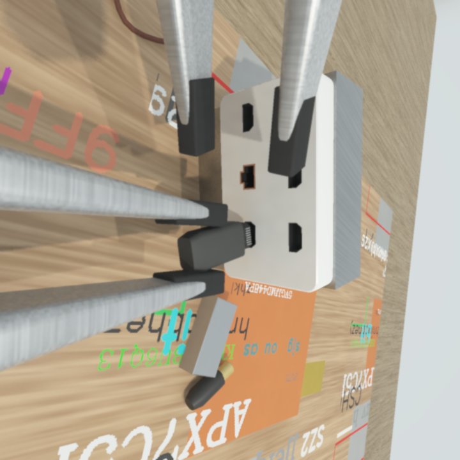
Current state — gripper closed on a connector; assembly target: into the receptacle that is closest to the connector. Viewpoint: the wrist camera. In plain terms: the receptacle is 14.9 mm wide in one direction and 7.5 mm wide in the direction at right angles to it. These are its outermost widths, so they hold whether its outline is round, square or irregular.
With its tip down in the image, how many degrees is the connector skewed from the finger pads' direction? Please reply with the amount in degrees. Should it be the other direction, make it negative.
-12.5
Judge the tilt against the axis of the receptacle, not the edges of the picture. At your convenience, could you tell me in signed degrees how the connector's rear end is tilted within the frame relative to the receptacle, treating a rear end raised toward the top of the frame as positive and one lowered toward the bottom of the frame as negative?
-6.1°
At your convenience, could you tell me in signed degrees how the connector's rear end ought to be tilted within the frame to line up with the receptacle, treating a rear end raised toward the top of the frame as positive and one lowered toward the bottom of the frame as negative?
+6.1°
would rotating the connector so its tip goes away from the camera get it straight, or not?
yes
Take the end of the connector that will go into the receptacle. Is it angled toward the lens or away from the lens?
Toward the lens
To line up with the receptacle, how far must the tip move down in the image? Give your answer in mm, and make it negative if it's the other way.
0.1
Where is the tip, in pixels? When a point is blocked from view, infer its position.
(246, 235)
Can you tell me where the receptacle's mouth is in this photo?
(250, 234)
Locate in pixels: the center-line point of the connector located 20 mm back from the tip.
(220, 243)
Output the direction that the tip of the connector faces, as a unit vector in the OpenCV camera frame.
[0.68, -0.19, 0.70]
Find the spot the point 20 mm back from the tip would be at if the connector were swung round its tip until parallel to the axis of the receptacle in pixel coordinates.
(220, 238)
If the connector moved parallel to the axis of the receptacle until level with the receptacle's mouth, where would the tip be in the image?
(250, 234)
